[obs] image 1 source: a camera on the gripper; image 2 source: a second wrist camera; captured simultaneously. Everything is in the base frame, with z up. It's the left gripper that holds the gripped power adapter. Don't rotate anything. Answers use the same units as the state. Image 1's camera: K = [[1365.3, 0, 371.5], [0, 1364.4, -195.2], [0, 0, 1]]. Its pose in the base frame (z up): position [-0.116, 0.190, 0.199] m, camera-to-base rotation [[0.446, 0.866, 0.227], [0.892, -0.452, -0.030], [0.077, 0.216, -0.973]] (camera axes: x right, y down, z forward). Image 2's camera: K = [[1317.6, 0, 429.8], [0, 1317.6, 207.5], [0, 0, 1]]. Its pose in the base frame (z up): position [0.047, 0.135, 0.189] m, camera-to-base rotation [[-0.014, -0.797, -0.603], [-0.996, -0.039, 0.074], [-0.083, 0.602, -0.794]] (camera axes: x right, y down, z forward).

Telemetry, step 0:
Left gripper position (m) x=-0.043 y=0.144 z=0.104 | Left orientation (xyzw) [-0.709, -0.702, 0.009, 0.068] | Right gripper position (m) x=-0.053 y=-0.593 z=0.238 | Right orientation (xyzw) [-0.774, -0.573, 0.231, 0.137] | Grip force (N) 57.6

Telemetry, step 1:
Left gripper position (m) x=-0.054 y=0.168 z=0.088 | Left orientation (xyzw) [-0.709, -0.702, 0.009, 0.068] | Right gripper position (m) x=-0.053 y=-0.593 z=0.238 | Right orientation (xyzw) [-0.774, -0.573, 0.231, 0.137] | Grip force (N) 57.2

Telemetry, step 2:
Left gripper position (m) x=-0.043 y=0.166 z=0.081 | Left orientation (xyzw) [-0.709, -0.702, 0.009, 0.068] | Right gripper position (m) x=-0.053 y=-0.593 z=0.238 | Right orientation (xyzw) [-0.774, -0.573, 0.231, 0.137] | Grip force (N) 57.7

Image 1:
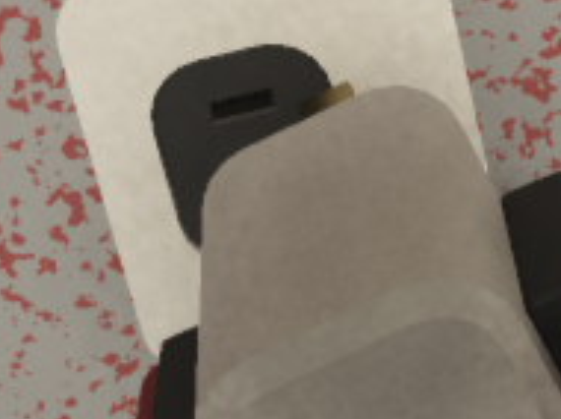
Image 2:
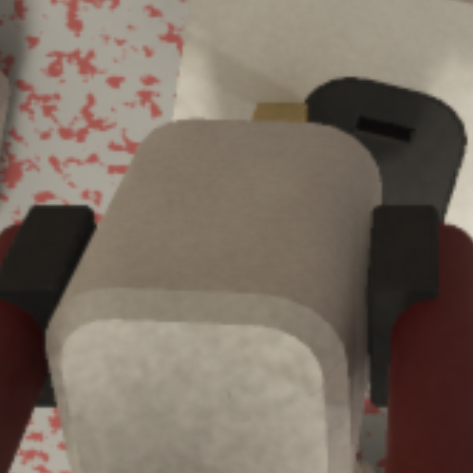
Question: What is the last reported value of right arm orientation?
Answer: [-0.774, -0.573, 0.231, 0.137]
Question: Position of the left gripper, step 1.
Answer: x=-0.054 y=0.168 z=0.088
